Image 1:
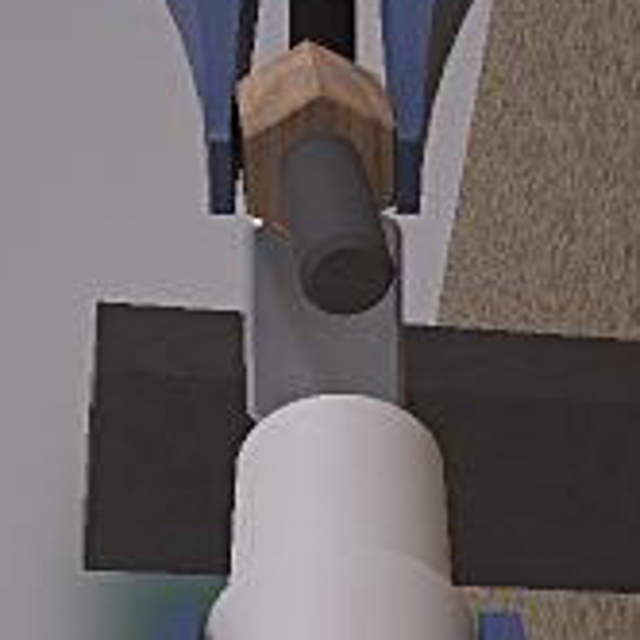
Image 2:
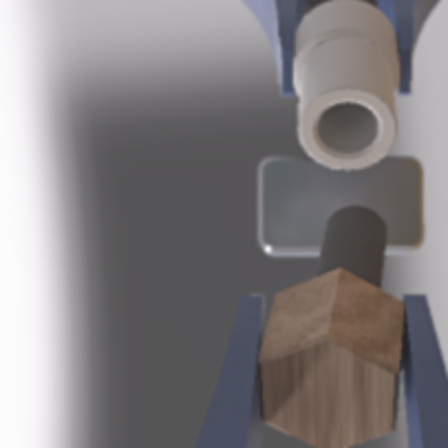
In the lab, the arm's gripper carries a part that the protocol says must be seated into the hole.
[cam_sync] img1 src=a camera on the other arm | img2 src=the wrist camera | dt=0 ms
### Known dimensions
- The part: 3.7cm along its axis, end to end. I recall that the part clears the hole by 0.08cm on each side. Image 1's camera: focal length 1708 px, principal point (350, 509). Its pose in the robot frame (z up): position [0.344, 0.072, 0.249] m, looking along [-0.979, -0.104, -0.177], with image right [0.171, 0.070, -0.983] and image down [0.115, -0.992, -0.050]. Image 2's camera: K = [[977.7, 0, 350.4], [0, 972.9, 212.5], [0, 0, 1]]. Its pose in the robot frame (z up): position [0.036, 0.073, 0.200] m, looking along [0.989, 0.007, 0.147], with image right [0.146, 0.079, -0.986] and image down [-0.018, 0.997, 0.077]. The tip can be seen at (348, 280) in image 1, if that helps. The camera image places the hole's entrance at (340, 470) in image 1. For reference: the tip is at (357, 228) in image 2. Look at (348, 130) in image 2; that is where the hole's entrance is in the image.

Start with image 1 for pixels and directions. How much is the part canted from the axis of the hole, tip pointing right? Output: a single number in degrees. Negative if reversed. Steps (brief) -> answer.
Tip at (348, 280)
30 mm back along its center line: (314, 144)
If it were straight, that would be at (346, 120)
The difference has a component of 32.0 px left
At about 9.11 px/mm, that's 32.0 / 9.11 = 3.5 mm
Its back end leans asin(3.5 / 30) = 7° that way, so its tip points right
=> 7

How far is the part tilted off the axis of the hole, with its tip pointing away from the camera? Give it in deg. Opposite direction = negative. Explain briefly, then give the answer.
Tip at (348, 280)
30 mm back along its center line: (314, 144)
If it were straight, that would be at (346, 120)
The difference has a component of 22.4 px away from the camera
At about 7.98 px/mm, that's 22.4 / 7.98 = 2.8 mm
Its back end leans asin(2.8 / 30) = 5° that way, so its tip points towards the camera
=> -5

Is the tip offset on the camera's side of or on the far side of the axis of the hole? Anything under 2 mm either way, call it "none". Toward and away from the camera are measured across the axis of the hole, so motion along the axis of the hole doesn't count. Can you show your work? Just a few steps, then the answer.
Tip at (348, 280), hole at (340, 470)
Gap along the axis ≈ 29.2 mm
Pushed straight in, it lands at (351, 481)
Its miss has a component of 11.3 px away from the camera
Scale that way ≈ 8.82 px/mm
Offset = 11.3 / 8.82 = 1.3 mm
=> none

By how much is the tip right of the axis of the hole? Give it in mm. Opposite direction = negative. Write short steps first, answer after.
Tip at (348, 280), hole at (340, 470)
Gap along the axis ≈ 29.2 mm
Pushed straight in, it lands at (351, 481)
Its miss has a component of 11.0 px right
Scale that way ≈ 11.94 px/mm
Offset = 11.0 / 11.94 = 0.9 mm
=> 0.9

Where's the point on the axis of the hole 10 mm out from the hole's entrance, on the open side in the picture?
(339, 395)

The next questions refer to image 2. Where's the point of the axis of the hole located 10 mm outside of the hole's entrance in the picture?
(348, 162)

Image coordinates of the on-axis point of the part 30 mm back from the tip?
(334, 359)

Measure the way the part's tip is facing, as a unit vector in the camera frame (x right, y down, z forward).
[0.10, -0.53, 0.84]

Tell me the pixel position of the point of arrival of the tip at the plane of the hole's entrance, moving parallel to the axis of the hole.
(353, 124)
